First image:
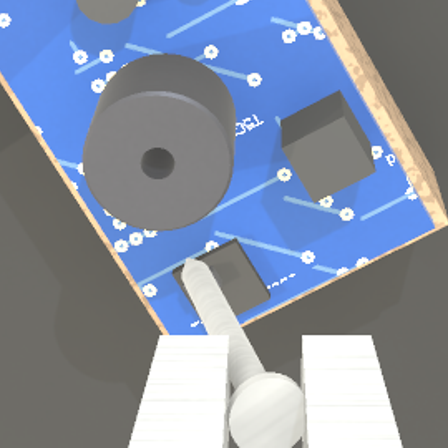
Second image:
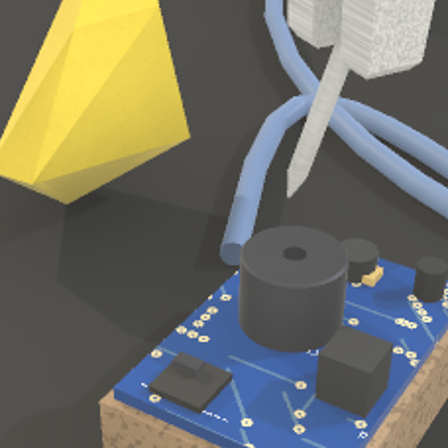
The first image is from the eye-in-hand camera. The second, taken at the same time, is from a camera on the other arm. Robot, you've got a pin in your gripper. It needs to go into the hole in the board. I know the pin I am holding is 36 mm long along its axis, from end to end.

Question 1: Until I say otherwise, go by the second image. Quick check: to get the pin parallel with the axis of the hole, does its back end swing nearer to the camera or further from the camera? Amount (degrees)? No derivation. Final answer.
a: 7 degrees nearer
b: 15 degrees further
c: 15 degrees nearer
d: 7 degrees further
d
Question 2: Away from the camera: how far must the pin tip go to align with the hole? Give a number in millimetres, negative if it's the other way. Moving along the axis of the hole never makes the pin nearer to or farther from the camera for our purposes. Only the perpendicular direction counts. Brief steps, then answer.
The second image: tip at (288, 196), hole at (294, 253)
The first image: tip at (188, 259), hole at (157, 163)
Let g be the gap along the axis, d the offset away from the second image's camera, and s the offset to the right in the second image
s ≈ -1.4 mm
In the second image it looks 8.2 mm out along the axis: 0.83 g + 0.56 d = 8.2
In the first image it looks 5.0 mm across the axis (right is positive): -0.92 d + 0.39 s = 5.0
Solving: g = 13.9 mm, d = -6.0 mm
Final answer: +6.0
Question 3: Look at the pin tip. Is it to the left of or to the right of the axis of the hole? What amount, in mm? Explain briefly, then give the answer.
Tip at (288, 196), hole at (294, 253)
Gap along the axis ≈ 14.0 mm
Pushed straight in, it lands at (284, 275)
Its miss has a component of 9.0 px to the left
Scale that way ≈ 6.4 px/mm
Offset = 9.0 / 6.4 = 1.4 mm
Final answer: 1.4 mm left
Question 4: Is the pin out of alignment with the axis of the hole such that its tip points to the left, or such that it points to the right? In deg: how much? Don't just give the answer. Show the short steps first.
Tip at (288, 196)
20 mm back along its center line: (332, 83)
If it were straight, that would be at (295, 68)
The difference has a component of 36.8 px to the right
At about 7.51 px/mm, that's 36.8 / 7.51 = 4.9 mm
Its back end leans asin(4.9 / 20) = 14° that way, so its tip points to the left
Final answer: 14 degrees left
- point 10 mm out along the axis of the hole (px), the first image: (150, 202)
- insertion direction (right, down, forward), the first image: [0.00, -0.25, 0.97]
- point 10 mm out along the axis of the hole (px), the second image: (298, 199)
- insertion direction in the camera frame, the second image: [-0.02, 0.82, 0.57]
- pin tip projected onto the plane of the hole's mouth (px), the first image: (195, 200)
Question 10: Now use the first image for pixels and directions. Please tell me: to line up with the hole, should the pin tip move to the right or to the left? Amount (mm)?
4.9 mm left
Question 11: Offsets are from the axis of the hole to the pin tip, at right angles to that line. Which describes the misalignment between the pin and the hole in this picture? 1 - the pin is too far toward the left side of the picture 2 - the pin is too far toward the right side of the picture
2
